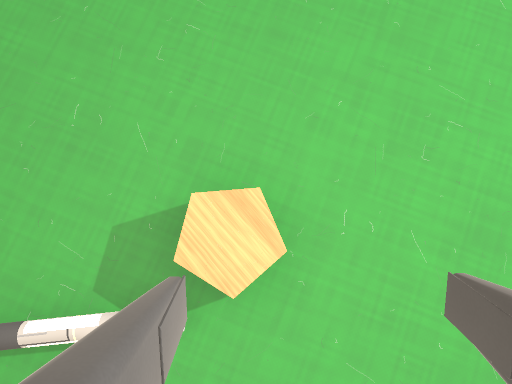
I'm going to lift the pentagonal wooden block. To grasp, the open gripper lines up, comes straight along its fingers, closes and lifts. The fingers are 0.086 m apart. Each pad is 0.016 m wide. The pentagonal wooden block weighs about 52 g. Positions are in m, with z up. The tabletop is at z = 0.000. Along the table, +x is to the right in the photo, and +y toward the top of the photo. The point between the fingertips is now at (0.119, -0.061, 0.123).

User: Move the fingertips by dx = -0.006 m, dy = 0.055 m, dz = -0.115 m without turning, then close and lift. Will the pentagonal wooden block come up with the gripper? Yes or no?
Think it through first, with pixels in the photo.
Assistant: Open fingertips: (212, 192) and (338, 190)
Their height above the table: 0.008 m
Way in: a finger hits the pentagonal wooden block at (208, 211).
Answer: No

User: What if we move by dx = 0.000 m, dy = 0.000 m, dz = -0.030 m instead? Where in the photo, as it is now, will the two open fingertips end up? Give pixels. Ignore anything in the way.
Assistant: (200, 288) and (407, 286)

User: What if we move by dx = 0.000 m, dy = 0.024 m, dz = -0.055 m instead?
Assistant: (209, 232) and (381, 231)
